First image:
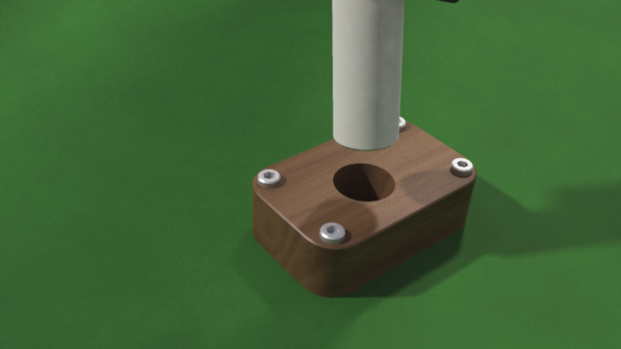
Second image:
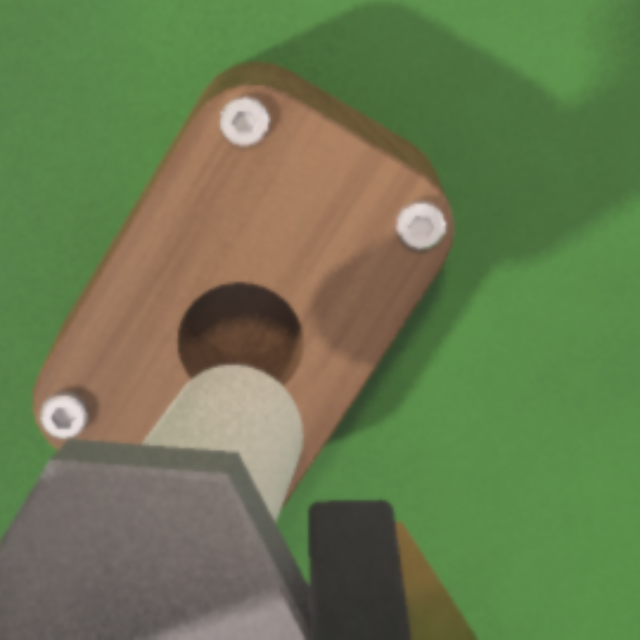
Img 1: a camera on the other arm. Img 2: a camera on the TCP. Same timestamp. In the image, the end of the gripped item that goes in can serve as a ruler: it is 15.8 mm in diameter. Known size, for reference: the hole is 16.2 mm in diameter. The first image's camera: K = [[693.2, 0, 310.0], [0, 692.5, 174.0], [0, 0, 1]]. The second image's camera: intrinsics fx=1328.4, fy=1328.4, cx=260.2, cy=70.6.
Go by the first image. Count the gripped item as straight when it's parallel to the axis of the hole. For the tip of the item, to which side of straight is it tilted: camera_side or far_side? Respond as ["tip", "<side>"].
["tip", "camera_side"]

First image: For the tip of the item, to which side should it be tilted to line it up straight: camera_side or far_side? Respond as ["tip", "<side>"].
["tip", "far_side"]

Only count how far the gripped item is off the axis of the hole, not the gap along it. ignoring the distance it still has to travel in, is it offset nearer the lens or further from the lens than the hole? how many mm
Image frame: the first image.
nearer the lens, 4.1 mm

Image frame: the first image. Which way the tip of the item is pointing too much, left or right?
It points too much to the right.

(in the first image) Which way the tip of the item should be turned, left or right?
It should be turned to the left.

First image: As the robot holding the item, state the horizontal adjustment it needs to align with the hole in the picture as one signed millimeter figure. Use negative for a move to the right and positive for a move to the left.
-0.8 mm
